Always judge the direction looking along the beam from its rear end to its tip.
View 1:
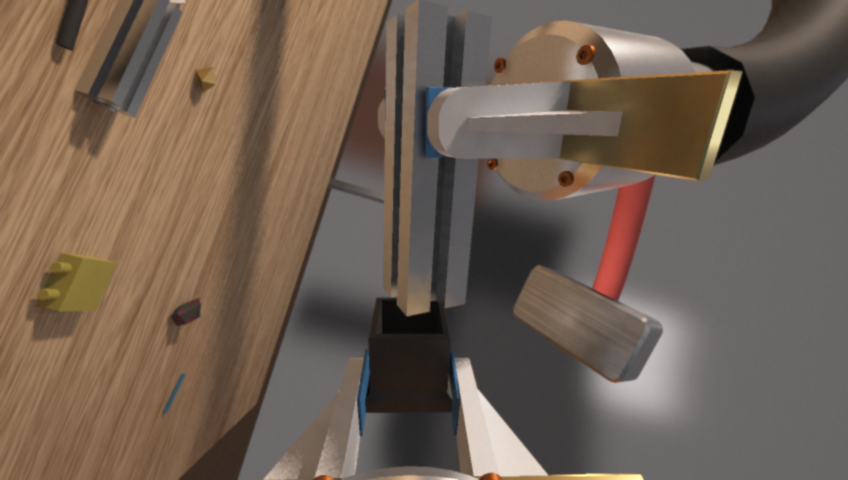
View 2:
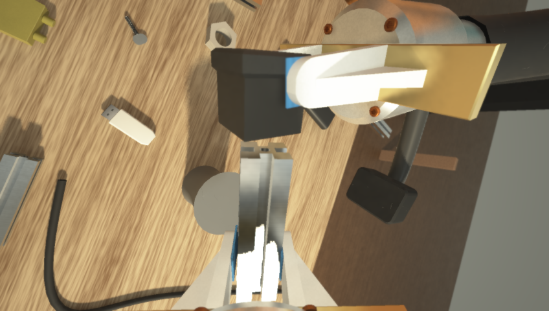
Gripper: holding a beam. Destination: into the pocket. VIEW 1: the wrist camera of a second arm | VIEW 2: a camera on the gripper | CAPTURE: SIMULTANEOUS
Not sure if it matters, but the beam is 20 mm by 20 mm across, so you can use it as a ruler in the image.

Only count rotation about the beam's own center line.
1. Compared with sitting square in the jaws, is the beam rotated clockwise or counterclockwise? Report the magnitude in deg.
clockwise, 5°
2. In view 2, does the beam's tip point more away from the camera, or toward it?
toward
